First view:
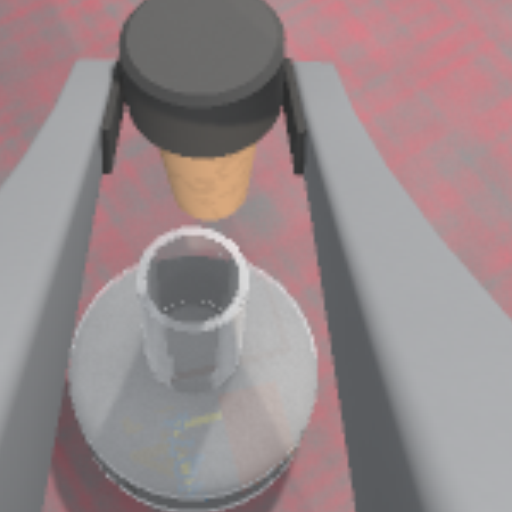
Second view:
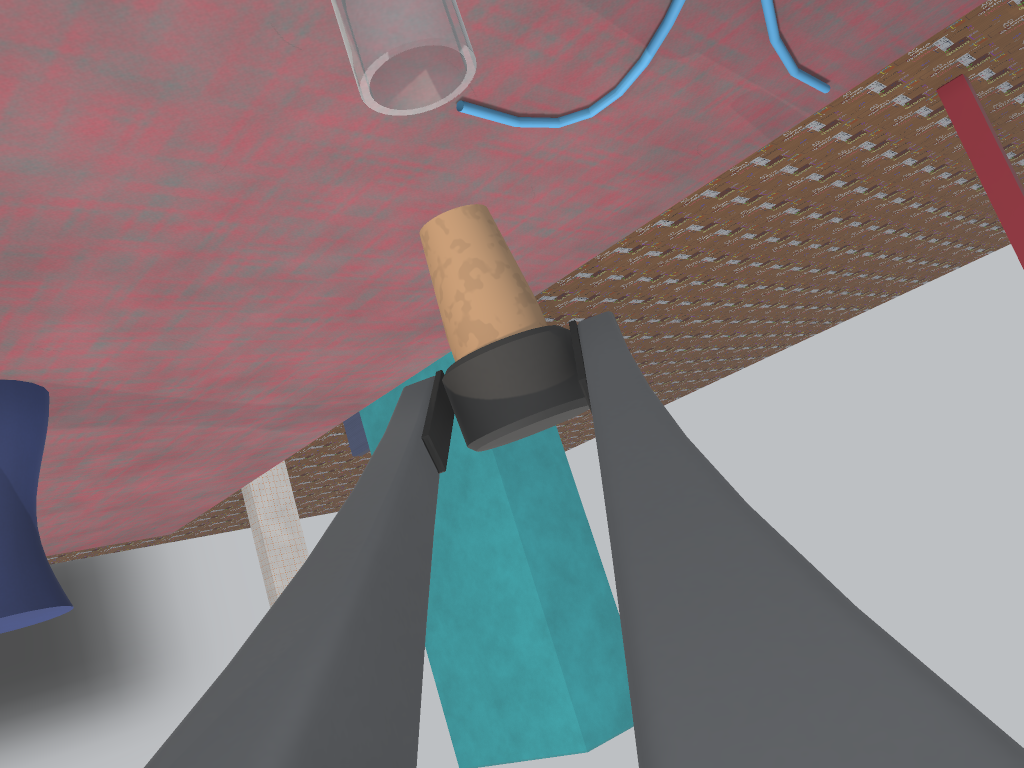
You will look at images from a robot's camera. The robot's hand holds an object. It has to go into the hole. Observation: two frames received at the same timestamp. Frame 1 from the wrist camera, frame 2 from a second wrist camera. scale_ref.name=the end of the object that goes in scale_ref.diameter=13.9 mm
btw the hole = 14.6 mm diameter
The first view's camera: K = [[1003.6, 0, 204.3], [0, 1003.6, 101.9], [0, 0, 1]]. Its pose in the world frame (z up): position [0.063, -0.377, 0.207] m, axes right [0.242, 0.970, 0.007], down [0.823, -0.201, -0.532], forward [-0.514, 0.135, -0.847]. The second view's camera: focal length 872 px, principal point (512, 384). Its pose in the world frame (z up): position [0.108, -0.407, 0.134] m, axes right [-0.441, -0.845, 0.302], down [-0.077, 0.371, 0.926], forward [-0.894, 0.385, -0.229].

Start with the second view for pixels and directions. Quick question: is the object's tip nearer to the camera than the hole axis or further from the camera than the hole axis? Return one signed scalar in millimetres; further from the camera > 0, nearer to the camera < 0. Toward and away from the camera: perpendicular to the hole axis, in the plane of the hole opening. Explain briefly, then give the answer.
The second view: tip at (453, 222), hole at (418, 79)
The first view: tip at (210, 187), hole at (192, 278)
Let g be the gap along the axis, d the offset away from the second view's camera, and s the offset to the right in the second view
s ≈ -1.6 mm
In the second view it looks 20.0 mm out along the axis: 0.84 g + 0.55 d = 20.0
In the first view it looks 12.5 mm out along the axis: 0.38 g + 0.91 d + 0.16 s = 12.5
Solving: g = 20.1 mm, d = 5.6 mm
=> 5.6

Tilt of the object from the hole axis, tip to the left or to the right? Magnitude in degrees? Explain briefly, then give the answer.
Tip at (453, 222)
30 mm back along its center line: (528, 413)
If it were straight, that would be at (516, 415)
The difference has a component of 12.2 px to the right
At about 7.2 px/mm, that's 12.2 / 7.2 = 1.7 mm
Its rear end leans asin(1.7 / 30) = 3° that way, so its tip points to the left
=> left, 3 degrees

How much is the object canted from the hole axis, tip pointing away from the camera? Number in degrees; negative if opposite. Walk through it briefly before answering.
If it were straight, the object would be seen about 66° from end-on
It's seen about 71° from end-on
Its rear end leans 71 - 66 = 5° further from the camera, so its tip points nearer to the camera
=> -5
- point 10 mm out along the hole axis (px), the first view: (192, 251)
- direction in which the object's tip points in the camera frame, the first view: [0.03, 0.61, 0.79]
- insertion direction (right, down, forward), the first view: [-0.01, 0.53, 0.85]
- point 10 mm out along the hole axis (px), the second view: (438, 138)
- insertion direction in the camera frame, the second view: [-0.30, -0.93, 0.23]
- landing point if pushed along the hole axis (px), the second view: (415, 103)
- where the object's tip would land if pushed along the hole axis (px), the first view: (208, 246)
